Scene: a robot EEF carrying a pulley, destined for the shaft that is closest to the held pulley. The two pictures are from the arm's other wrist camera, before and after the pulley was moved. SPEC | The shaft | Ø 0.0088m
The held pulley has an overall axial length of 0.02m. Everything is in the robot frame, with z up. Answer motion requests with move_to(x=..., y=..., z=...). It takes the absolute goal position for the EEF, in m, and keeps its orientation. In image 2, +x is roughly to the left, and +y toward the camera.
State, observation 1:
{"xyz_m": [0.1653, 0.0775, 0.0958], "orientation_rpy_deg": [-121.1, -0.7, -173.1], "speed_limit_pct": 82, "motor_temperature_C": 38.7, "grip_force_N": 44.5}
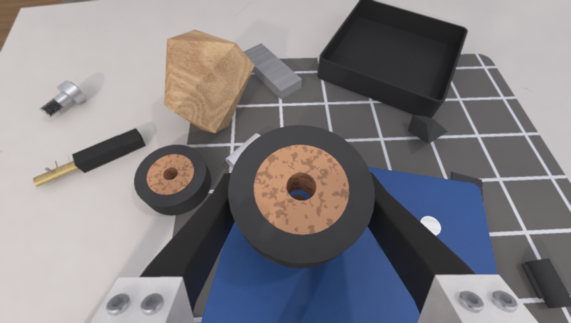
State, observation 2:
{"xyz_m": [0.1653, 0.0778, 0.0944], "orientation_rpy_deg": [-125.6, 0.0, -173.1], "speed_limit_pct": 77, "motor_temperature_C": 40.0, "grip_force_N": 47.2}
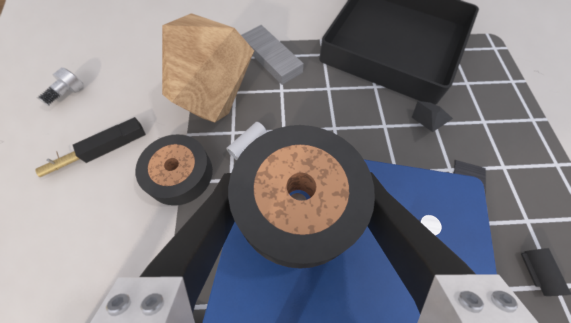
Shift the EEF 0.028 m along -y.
move_to(x=0.1653, y=0.0498, z=0.0944)
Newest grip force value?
47.2 N
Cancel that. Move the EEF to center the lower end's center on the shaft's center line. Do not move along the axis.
move_to(x=0.1658, y=0.0774, z=0.0944)
